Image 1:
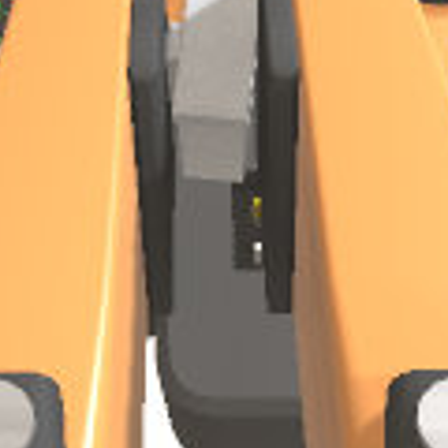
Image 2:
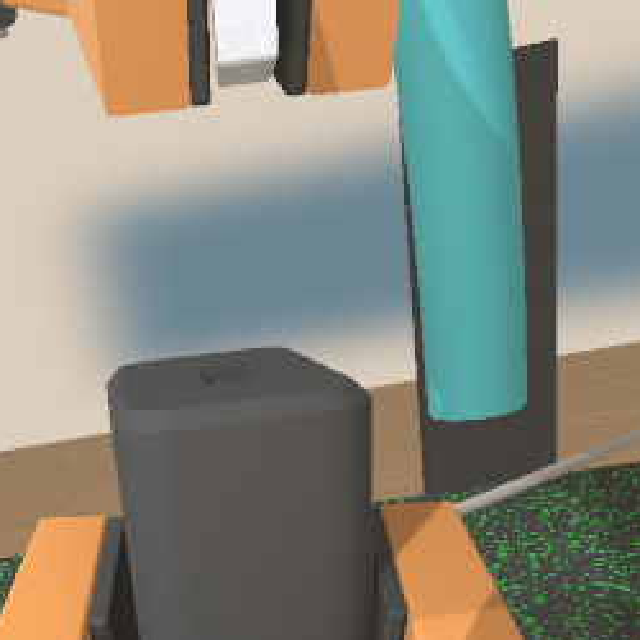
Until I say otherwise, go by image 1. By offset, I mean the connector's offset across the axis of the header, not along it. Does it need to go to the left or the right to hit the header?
right

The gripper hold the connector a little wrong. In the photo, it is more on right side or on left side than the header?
Left side

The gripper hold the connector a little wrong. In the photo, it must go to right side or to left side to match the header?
Right side

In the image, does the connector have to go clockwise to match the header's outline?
No.

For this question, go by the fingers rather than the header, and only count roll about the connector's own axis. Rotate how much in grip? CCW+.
+8°

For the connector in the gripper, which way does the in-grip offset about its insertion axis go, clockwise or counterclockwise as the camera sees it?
clockwise

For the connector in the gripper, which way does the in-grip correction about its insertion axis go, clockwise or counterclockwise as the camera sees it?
counterclockwise
